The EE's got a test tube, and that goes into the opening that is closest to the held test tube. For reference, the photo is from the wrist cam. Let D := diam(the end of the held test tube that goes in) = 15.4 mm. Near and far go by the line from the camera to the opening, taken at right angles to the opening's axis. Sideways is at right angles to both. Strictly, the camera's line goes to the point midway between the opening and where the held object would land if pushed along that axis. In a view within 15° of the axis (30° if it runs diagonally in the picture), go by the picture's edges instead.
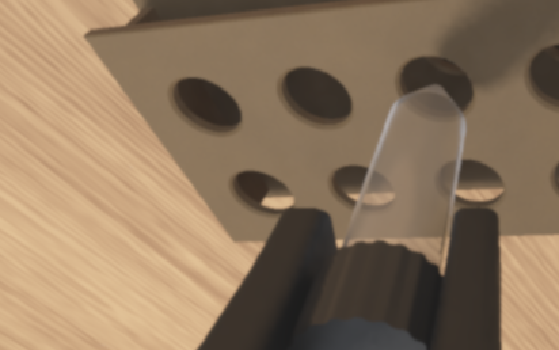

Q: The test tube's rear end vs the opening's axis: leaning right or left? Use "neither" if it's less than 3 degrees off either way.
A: Right
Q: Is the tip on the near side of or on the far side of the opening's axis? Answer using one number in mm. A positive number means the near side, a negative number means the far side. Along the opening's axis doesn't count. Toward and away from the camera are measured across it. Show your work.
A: Tip at (435, 92), opening at (435, 89)
Gap along the axis ≈ 2.3 mm
Pushed straight in, it lands at (438, 86)
Its miss has a component of 4.5 px to the near side
Scale that way ≈ 3.52 px/mm
Offset = 4.5 / 3.52 = 1.3 mm
Answer: 1.3
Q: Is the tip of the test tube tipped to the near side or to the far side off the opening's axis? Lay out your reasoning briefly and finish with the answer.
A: If it were straight, the test tube would be seen about 40° from end-on
It's seen about 29° from end-on
Its rear end leans 40 - 29 = 11° to the near side, so its tip points to the far side
Answer: Far side
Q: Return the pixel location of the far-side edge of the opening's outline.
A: (424, 115)
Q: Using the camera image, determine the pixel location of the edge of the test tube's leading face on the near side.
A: (438, 85)
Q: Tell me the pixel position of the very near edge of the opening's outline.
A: (447, 62)
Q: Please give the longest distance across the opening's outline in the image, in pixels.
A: 77 px
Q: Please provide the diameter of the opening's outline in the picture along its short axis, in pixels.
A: 58 px
